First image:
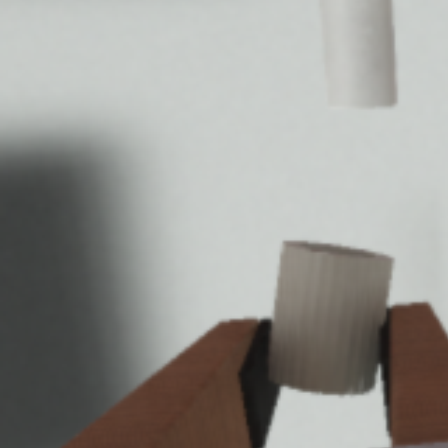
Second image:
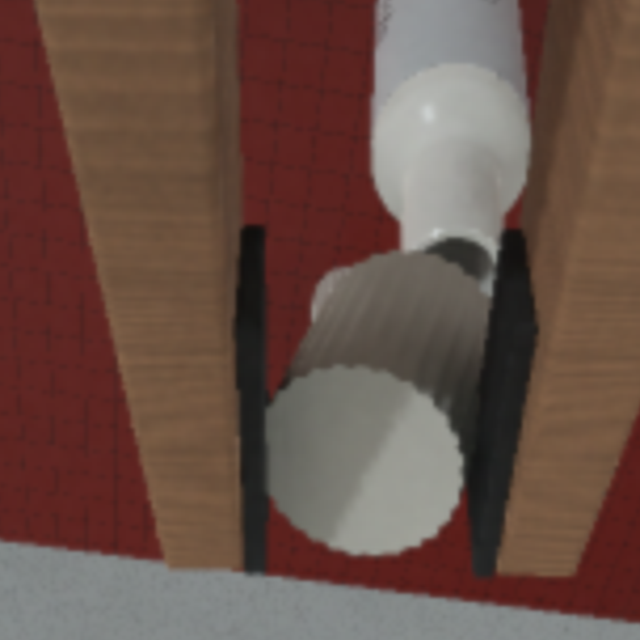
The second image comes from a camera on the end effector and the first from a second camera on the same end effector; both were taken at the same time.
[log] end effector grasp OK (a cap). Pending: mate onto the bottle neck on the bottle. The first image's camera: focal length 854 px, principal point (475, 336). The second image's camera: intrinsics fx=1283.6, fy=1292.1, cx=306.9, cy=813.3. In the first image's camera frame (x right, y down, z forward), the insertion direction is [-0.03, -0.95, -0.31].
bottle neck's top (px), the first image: (363, 107)
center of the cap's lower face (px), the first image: (338, 250)
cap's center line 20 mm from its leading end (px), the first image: (322, 371)
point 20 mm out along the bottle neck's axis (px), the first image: (371, 231)
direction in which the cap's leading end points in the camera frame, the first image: [0.16, -0.97, -0.17]
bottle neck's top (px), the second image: (453, 277)
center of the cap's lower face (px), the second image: (409, 344)
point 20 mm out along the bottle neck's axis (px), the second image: (456, 393)
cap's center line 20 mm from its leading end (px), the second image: (362, 456)
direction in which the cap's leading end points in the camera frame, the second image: [0.25, -0.71, 0.66]
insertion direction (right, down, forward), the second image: [0.05, -0.81, 0.58]
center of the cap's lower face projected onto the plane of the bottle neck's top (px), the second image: (410, 219)
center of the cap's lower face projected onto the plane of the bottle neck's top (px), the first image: (328, 110)
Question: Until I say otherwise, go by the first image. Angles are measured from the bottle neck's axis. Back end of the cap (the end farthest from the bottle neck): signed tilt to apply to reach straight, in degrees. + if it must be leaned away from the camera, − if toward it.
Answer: 7°
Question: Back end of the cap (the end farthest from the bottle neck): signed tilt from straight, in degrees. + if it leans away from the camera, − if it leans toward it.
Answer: -7°
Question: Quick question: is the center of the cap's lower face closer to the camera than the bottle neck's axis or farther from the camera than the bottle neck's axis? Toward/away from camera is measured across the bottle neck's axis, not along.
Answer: closer
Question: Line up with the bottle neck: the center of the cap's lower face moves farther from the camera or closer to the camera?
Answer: farther
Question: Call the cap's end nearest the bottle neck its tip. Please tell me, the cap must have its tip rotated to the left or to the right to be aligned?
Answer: To the left.
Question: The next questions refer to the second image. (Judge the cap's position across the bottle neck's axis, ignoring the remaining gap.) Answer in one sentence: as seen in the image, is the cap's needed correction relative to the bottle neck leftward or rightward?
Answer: Its needed correction is rightward.
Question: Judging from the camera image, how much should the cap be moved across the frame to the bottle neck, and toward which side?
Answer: 4.5 mm toward the right
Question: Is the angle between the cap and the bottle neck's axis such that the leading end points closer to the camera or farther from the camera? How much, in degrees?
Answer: farther, 8 degrees
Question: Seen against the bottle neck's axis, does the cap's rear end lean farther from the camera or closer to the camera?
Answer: closer
